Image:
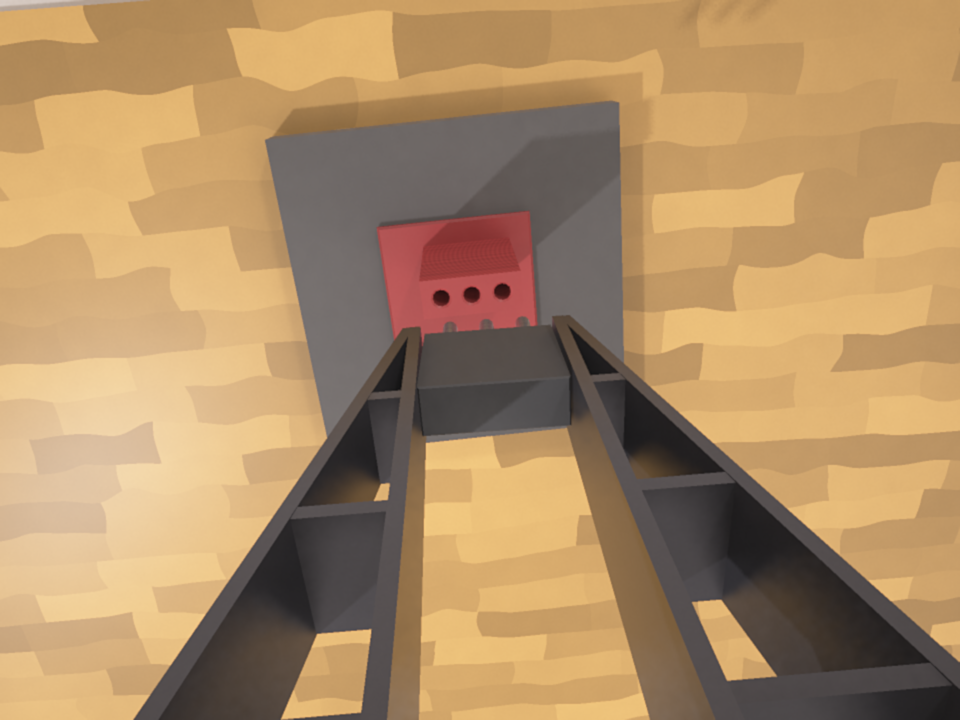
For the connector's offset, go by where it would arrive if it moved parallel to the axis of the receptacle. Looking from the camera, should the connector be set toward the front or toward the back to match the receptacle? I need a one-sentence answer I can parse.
It should be set toward the back.
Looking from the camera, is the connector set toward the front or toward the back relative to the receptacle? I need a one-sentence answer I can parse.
It is set toward the front.
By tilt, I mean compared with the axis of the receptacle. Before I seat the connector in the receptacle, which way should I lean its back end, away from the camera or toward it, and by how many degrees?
Away from the camera, by 2 degrees.
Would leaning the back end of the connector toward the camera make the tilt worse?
Yes
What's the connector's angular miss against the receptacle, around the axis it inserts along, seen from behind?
2 degrees clockwise
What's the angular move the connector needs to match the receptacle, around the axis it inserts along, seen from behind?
2 degrees counterclockwise
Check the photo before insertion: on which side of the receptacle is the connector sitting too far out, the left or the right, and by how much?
The right, 2 mm
